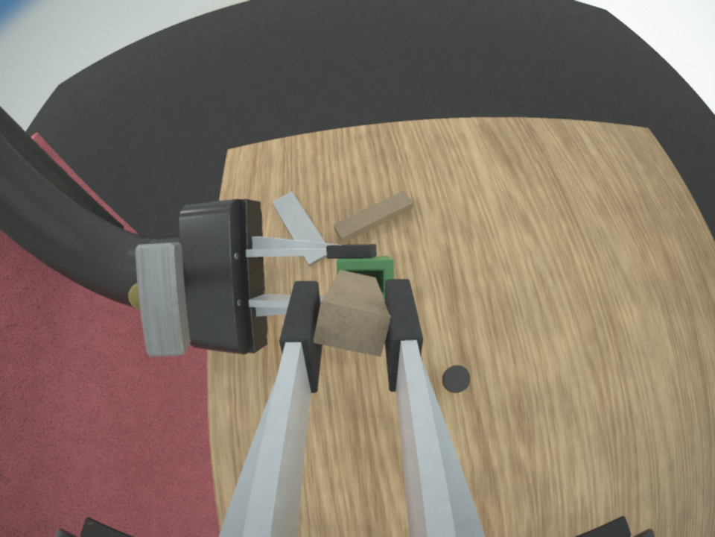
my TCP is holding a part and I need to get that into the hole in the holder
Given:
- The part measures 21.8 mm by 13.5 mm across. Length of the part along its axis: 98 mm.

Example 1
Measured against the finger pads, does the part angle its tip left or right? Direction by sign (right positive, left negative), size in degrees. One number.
0.0
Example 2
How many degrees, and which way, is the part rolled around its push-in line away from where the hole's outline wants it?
13.6° clockwise.
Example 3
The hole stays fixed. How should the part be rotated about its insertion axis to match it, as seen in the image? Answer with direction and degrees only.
counterclockwise 13.6 degrees
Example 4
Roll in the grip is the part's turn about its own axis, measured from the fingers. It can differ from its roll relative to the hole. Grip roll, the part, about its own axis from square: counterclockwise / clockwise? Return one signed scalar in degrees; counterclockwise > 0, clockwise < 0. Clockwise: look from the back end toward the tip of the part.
-13.6
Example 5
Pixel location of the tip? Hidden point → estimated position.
x=355, y=284
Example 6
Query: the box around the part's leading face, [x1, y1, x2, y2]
[335, 269, 375, 299]
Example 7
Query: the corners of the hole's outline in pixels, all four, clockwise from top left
x=347, y=271, x=383, y=270, x=383, y=293, x=347, y=293
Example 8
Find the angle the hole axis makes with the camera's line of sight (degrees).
7.8
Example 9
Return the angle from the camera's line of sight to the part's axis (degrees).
8.2
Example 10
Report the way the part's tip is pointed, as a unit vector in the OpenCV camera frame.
[0.01, -0.09, 1.00]
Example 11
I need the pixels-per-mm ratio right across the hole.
1.6
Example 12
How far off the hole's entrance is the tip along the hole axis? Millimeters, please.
Unclear from nearly end-on: probably 0 to 19 mm. A side view would settle it.
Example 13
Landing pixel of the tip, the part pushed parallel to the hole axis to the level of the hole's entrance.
x=355, y=283
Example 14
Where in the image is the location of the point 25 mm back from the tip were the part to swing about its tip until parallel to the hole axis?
x=354, y=291
